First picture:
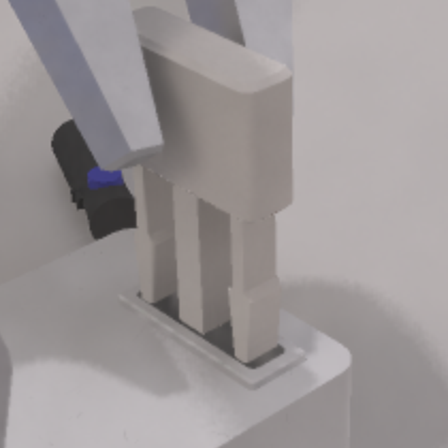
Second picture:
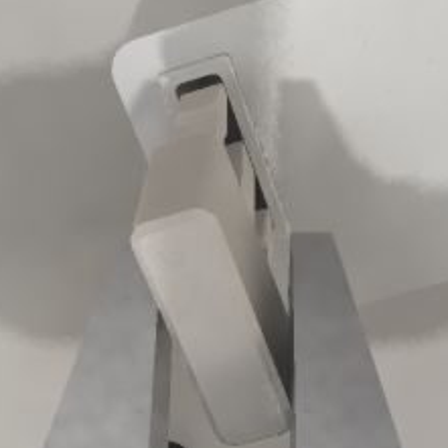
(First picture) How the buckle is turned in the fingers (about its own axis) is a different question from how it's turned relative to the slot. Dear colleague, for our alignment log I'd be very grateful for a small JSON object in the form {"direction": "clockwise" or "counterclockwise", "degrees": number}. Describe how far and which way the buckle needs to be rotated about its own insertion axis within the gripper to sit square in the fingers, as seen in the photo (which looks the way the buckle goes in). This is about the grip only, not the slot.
{"direction": "clockwise", "degrees": 18}
